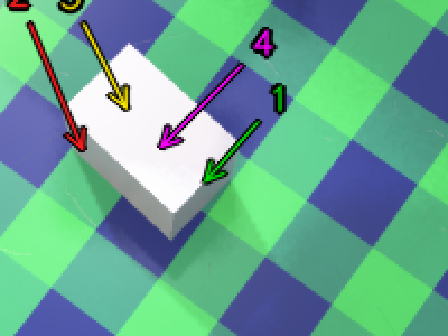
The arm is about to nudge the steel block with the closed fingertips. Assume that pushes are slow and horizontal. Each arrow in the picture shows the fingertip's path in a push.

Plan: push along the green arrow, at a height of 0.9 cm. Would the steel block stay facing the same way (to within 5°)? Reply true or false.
false
